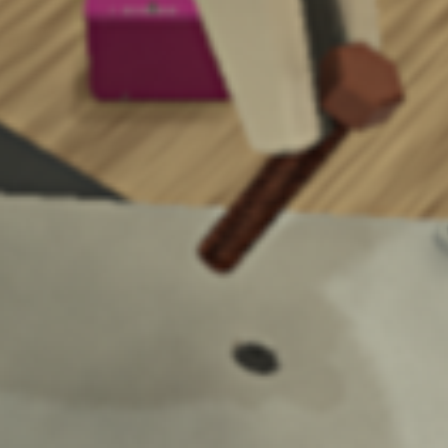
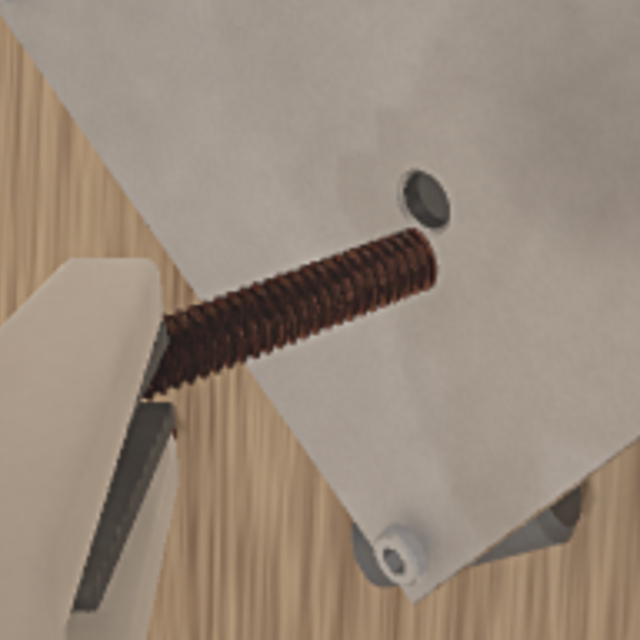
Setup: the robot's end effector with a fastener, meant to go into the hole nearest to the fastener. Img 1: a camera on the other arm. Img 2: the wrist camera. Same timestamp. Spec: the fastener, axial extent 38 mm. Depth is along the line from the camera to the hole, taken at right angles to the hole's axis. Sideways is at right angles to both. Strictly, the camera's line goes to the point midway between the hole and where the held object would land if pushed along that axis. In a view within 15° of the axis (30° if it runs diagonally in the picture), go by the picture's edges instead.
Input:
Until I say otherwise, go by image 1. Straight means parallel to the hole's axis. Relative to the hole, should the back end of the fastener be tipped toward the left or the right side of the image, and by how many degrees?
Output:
Toward the left side, 15 degrees

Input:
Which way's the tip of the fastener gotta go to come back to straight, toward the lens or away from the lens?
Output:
Toward

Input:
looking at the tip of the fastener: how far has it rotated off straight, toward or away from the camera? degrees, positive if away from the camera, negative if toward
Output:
+7°

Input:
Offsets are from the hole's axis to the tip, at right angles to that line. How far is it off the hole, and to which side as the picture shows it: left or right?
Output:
9.4 mm to the left

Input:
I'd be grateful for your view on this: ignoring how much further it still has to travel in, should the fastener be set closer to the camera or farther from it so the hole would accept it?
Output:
closer

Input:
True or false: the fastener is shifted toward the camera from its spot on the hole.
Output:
False
